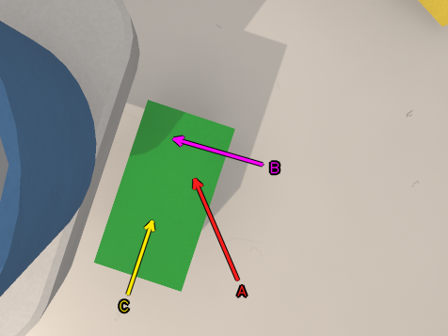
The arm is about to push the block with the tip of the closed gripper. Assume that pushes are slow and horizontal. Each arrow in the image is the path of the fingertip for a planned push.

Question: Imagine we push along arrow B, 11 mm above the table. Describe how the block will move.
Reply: It slides, and turns counterclockwise by about 30° (seen from above).
